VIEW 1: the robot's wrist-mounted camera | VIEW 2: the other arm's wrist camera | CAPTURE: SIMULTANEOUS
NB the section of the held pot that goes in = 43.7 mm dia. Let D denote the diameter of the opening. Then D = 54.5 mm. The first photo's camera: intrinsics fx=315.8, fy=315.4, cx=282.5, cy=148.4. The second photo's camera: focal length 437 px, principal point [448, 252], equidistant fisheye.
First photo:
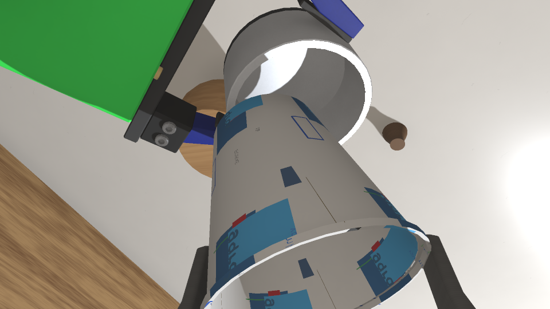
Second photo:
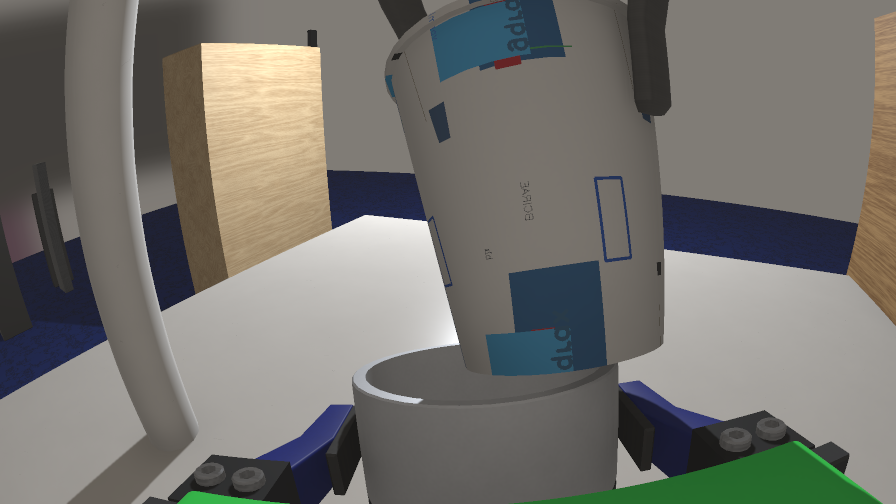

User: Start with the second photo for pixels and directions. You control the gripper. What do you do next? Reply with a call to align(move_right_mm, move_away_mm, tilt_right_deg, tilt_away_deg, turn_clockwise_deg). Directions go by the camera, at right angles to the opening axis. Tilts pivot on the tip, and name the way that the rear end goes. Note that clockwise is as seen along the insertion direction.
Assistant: align(-18.2, 3.9, 3, -4, 0)
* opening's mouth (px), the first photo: [301, 110]
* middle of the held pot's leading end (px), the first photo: [266, 137]
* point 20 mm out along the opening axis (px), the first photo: [313, 142]
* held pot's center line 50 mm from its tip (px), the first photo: [301, 240]
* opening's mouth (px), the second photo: [484, 363]
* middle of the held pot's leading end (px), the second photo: [564, 352]
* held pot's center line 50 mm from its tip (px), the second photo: [531, 133]
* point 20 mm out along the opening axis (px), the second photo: [477, 277]
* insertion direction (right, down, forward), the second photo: [0.08, 1.00, -0.03]
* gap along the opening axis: 2.1 mm
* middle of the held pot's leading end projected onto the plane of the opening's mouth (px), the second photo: [564, 362]
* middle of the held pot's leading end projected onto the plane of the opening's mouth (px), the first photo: [265, 134]
